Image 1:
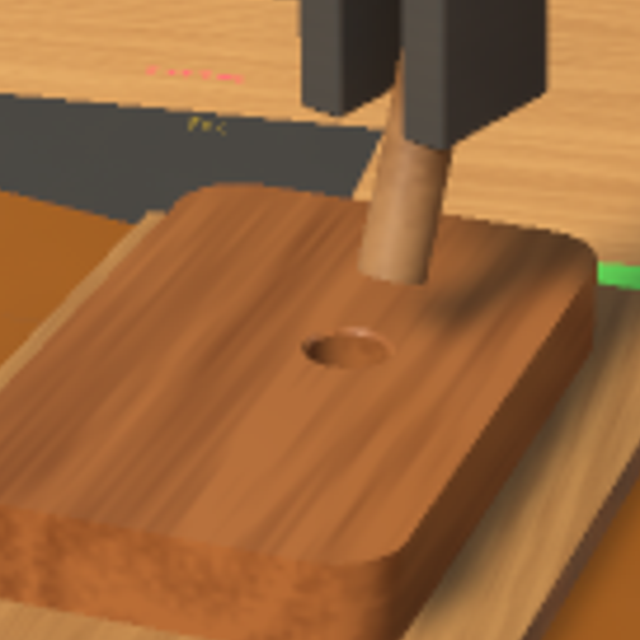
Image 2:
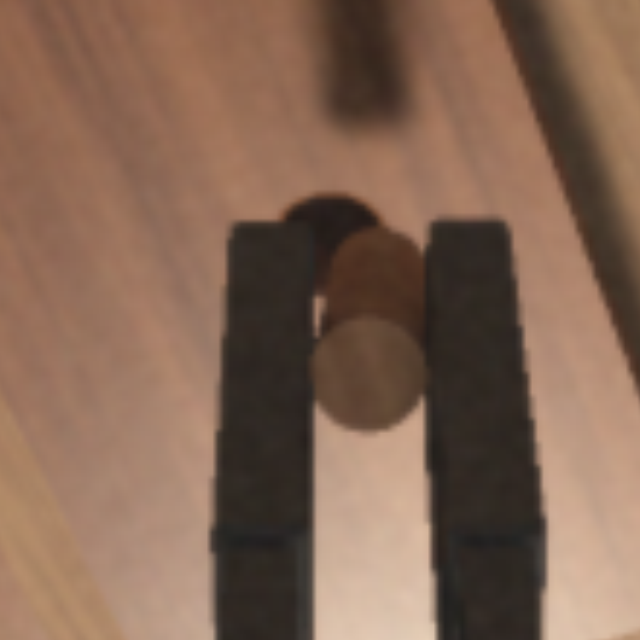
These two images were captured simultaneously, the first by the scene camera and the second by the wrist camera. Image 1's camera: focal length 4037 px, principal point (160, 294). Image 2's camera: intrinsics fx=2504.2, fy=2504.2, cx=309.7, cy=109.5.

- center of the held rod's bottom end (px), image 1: (391, 276)
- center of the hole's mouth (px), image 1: (348, 348)
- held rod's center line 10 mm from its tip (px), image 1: (409, 190)
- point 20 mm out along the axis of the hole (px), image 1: (351, 188)
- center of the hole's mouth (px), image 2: (330, 244)
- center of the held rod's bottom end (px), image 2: (379, 275)
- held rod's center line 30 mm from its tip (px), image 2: (369, 358)
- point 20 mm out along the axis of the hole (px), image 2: (331, 371)
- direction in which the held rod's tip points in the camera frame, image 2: [0.05, -0.13, 0.99]
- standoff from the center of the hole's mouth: 9.4 mm
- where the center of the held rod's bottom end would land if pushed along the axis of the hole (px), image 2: (377, 219)
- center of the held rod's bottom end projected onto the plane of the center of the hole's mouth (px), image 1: (389, 350)
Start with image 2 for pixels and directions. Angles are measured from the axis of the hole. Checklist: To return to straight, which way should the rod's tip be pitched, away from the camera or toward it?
The tip should be pitched 19.4° toward the camera.
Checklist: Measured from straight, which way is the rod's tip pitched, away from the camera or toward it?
The tip is pitched 19.4° away from the camera.
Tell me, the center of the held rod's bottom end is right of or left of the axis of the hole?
right
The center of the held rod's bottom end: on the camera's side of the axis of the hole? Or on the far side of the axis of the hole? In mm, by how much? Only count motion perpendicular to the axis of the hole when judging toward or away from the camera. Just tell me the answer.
camera's side, 2.4 mm
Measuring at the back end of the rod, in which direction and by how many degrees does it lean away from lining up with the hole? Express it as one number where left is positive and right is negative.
+2.1°
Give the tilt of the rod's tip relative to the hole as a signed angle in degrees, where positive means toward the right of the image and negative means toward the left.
+2.1°
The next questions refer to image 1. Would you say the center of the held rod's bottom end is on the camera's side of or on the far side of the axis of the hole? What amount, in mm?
camera's side, 0.5 mm
